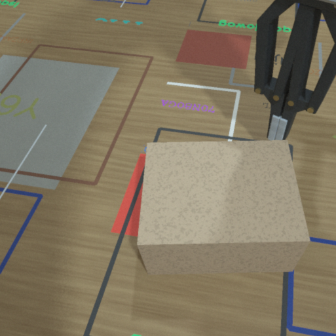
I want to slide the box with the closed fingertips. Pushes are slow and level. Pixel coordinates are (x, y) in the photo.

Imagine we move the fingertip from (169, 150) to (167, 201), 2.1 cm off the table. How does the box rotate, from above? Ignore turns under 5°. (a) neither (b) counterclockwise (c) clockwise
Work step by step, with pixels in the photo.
In the photo, it goes mostly down.
The center of mass is at (219, 206).
The push's line passes left of the center of mass.
Pushing down, left of the center of mass, turns it counterclockwise.
Answer: b
